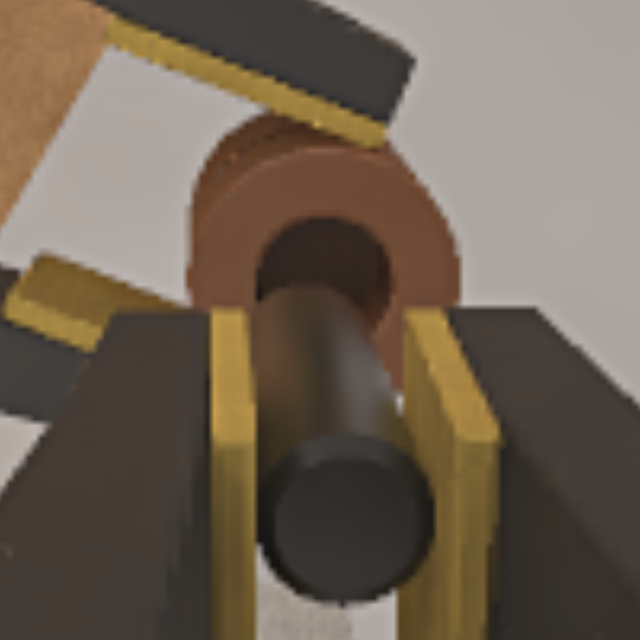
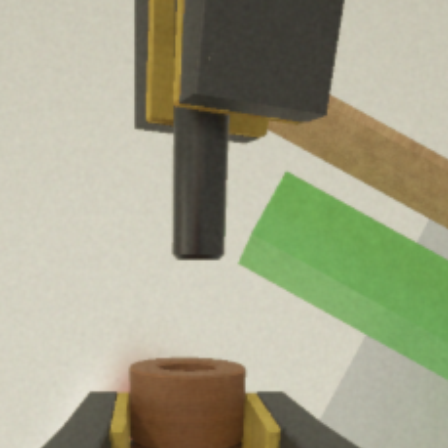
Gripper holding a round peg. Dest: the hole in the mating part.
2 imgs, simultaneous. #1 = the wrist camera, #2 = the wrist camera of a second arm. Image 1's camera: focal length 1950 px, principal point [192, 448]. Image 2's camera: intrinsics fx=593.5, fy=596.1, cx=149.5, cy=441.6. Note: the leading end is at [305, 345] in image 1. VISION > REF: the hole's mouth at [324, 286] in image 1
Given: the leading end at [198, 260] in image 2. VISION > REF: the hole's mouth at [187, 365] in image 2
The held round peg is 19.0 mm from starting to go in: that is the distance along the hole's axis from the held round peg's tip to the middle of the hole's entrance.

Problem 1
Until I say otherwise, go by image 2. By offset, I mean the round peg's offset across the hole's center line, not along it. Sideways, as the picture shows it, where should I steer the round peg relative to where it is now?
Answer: Further left
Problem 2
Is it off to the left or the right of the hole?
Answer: right
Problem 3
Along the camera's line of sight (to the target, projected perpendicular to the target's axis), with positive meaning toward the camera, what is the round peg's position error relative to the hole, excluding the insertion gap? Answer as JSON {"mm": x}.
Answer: {"mm": 2}
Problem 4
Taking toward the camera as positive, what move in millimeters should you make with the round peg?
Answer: -2 mm
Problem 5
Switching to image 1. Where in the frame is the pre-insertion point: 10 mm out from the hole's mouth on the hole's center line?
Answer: [332, 311]
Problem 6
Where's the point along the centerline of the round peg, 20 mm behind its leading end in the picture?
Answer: [321, 418]
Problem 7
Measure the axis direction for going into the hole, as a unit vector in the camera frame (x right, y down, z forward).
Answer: [0.01, -0.27, 0.96]
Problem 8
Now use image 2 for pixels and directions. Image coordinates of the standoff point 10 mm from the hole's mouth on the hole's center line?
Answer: [188, 311]
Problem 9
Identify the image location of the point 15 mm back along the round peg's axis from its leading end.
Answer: [200, 167]
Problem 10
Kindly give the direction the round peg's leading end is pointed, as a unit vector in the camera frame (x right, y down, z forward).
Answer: [0.00, 0.96, 0.29]
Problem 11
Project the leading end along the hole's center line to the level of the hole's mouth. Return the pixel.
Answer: [195, 367]
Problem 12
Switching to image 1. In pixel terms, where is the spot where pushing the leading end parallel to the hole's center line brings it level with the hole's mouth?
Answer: [293, 293]
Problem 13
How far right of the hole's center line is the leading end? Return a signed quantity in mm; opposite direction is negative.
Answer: -2
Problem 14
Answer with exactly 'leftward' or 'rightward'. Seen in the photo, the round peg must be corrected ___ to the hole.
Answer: rightward
